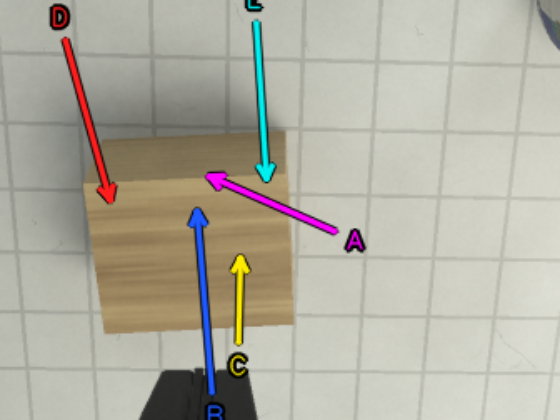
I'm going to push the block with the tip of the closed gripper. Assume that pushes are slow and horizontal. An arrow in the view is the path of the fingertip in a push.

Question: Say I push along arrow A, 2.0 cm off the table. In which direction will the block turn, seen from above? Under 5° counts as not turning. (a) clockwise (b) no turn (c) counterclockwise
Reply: c
